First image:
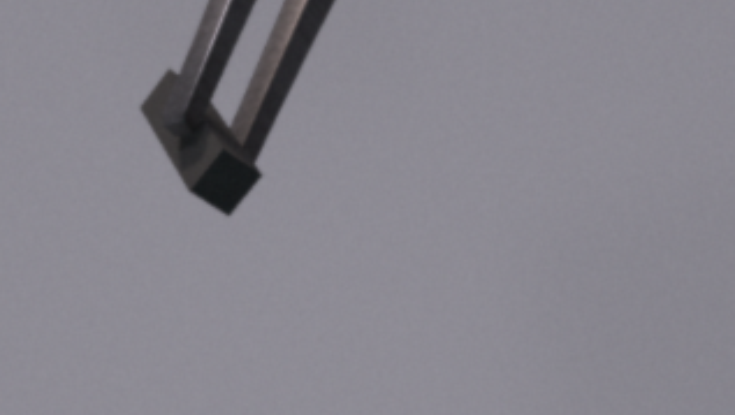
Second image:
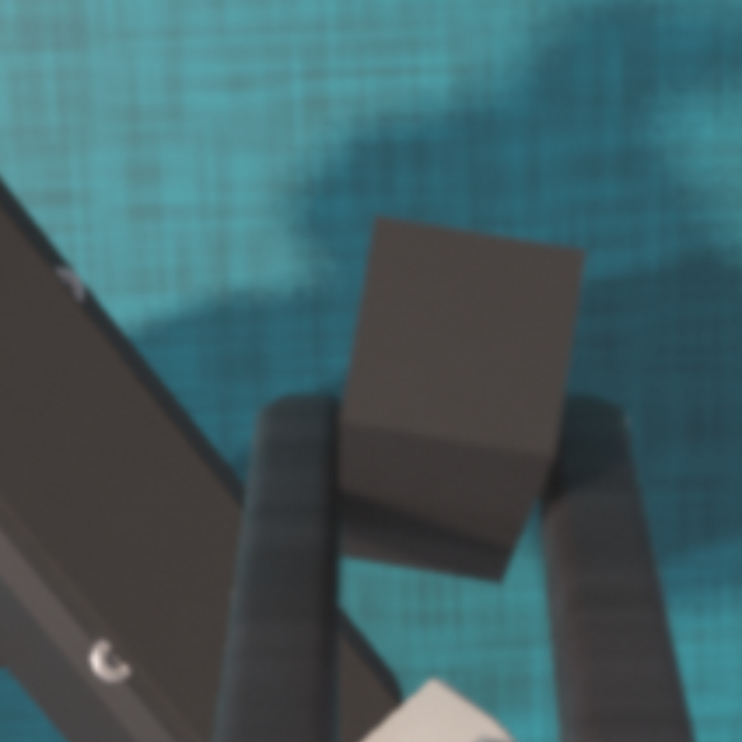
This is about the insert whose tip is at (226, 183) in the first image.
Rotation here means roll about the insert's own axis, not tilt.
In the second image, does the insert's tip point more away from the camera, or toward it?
Away

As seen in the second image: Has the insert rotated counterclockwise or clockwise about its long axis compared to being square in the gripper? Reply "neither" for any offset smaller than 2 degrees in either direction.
Clockwise

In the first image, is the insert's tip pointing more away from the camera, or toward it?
Toward

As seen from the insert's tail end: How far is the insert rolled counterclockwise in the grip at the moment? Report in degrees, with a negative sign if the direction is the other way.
-9.5

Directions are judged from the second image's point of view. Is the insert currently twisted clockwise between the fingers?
Yes
